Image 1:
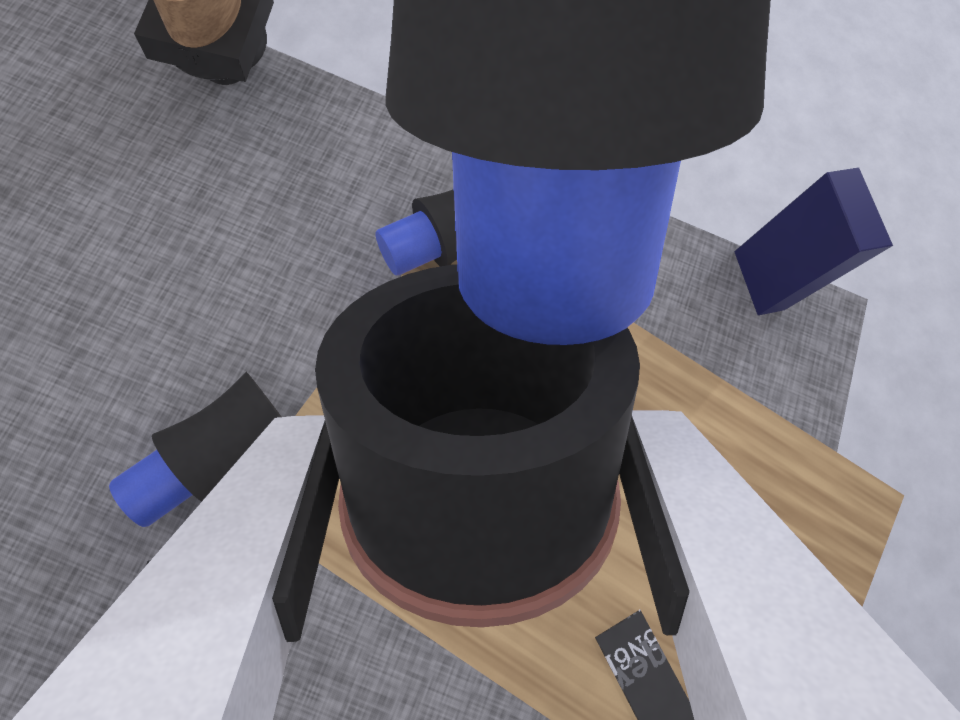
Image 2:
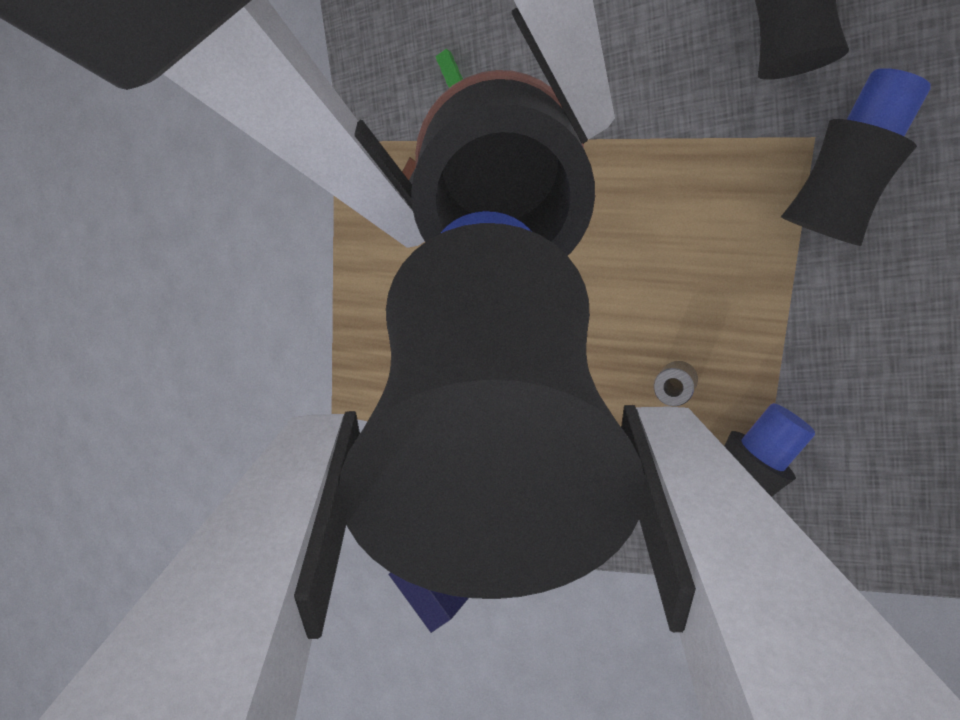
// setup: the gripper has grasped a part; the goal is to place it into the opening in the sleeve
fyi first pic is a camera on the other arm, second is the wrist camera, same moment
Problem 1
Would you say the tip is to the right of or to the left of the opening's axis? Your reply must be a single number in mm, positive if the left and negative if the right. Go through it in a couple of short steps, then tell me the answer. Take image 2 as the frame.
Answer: Tip at (486,264), opening at (503,201)
Gap along the axis ≈ 3.0 mm
Pushed straight in, it lands at (486,258)
Its miss has a component of 20.0 px to the left
Scale that way ≈ 4.27 px/mm
Offset = 20.0 / 4.27 = 4.7 mm
Answer: +4.7

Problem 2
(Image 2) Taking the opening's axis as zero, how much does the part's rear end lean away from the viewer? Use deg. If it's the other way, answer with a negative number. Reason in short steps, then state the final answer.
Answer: Tip at (486,264)
50 mm back along its center line: (489,388)
If it were straight, that would be at (489,392)
The difference has a component of 4.3 px toward the viewer
At about 4.67 px/mm, that's 4.3 / 4.67 = 0.9 mm
Its rear end leans asin(0.9 / 50) = 1° that way, so its tip points away from the viewer
Answer: -1

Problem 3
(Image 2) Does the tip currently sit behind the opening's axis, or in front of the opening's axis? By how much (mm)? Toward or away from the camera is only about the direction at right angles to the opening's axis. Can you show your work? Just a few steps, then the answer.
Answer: Image 2: tip at (486,264), opening at (503,201)
Image 1: tip at (554,285), opening at (477,348)
Let g be the gap along the axis, d the offset away from image 2's camera, and s the offset to the right in image 2
s ≈ -4.7 mm
In image 2 it looks 14.0 mm out along the axis: 0.35 g + 0.94 d + 0.04 s = 14.0
In image 1 it looks 8.7 mm out along the axis: 0.77 g + 0.56 d + 0.31 s = 8.7
Solving: g = 3.0 mm, d = 14.0 mm
Answer: 14.0 mm behind
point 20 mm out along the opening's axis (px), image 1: (475,209)
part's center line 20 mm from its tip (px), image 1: (564,147)
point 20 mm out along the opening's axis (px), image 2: (506,236)
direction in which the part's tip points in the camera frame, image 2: [0.00, -0.55, 0.84]
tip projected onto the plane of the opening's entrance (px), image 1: (553,303)

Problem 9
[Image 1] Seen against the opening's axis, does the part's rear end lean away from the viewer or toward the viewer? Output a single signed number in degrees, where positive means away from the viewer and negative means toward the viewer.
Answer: -1
